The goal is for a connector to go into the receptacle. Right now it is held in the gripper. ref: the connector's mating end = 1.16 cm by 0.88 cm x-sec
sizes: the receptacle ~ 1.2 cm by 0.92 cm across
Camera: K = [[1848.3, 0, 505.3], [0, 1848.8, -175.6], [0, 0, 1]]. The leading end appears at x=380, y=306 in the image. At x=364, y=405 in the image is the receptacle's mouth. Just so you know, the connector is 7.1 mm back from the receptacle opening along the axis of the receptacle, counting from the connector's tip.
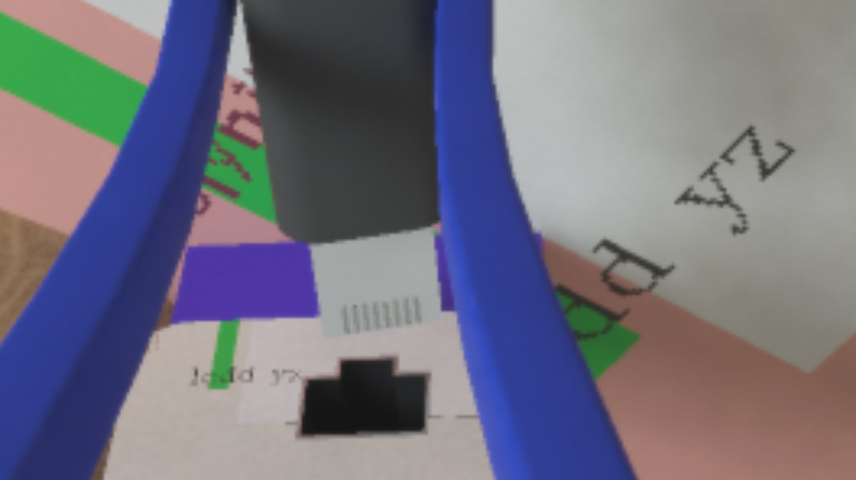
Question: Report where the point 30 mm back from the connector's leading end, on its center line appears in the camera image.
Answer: x=349, y=67
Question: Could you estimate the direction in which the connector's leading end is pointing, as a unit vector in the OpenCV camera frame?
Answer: [0.06, 0.86, 0.51]
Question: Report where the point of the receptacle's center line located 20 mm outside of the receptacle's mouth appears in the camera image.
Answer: x=342, y=257
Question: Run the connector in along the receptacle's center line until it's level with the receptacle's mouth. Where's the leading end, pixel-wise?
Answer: x=387, y=356
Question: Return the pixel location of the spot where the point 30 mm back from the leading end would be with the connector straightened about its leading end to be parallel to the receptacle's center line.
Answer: x=349, y=70
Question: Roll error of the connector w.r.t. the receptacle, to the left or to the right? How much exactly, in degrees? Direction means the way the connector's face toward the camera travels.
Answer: right, 9°
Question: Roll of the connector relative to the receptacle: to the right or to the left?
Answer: right
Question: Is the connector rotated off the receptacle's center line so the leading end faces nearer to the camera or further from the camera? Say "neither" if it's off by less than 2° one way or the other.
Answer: neither
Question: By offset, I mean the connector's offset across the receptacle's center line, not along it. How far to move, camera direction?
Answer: 6 mm toward the camera.
